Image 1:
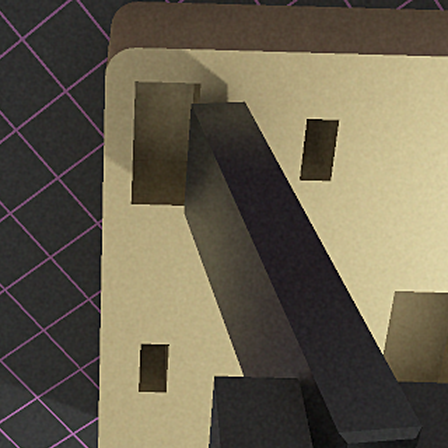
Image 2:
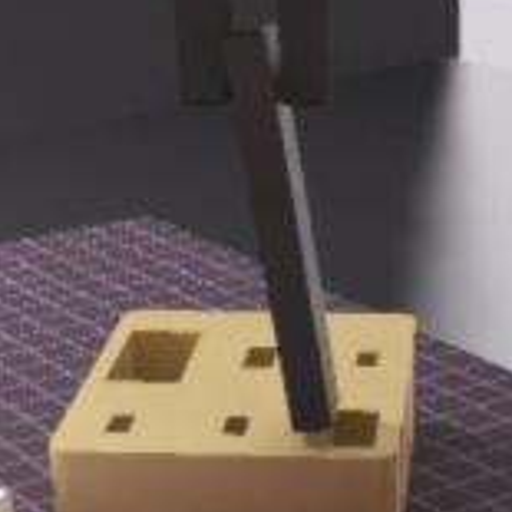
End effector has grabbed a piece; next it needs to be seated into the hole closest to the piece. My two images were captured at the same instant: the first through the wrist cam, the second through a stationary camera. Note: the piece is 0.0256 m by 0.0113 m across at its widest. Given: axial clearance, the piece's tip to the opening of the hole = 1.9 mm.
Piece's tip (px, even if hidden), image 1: (212, 156)
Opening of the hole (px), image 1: (164, 145)
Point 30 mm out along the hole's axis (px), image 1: (166, 204)
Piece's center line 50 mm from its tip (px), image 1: (270, 286)
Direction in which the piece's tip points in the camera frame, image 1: [-0.12, -0.59, 0.80]
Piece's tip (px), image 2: (317, 419)
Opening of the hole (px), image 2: (353, 428)
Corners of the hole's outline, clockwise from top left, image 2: (333, 409), (380, 410), (374, 447), (324, 446)
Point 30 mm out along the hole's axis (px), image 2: (352, 324)
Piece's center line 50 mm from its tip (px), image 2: (285, 240)
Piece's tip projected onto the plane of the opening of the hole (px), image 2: (317, 425)
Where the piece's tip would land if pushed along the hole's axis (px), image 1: (212, 153)
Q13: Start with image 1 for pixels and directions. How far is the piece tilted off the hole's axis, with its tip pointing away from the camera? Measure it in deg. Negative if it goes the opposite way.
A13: -6
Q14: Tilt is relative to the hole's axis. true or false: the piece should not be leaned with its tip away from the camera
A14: false
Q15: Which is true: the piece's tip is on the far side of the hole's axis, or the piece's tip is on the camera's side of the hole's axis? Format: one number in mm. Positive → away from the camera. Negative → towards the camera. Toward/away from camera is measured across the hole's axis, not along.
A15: 2.7
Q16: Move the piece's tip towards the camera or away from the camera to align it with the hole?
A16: Towards
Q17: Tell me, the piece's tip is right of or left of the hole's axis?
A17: Right
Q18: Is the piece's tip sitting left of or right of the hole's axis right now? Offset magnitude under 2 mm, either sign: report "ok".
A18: Right
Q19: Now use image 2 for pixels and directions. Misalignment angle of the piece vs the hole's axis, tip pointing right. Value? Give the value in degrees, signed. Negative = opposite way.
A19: 9
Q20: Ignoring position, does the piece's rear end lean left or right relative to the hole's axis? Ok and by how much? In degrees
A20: Left, 9°
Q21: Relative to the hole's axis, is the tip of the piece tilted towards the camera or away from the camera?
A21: Towards
